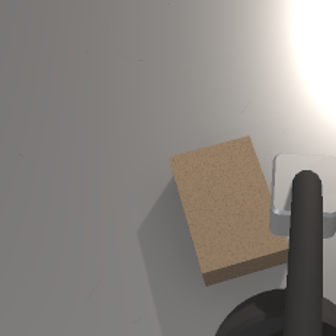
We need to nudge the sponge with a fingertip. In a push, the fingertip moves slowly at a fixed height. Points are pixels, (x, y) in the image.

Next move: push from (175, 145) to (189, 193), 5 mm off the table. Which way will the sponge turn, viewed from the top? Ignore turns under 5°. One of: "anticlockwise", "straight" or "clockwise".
anticlockwise
